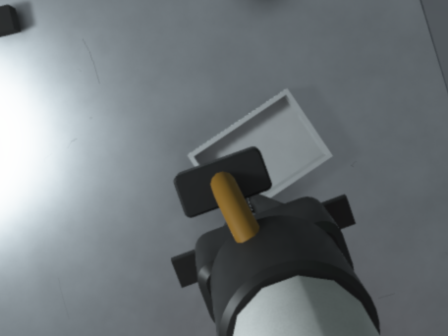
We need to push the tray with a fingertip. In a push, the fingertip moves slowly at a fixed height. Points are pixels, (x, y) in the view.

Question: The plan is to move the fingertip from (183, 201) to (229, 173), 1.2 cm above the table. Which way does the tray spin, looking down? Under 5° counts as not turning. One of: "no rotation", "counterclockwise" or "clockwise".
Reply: no rotation
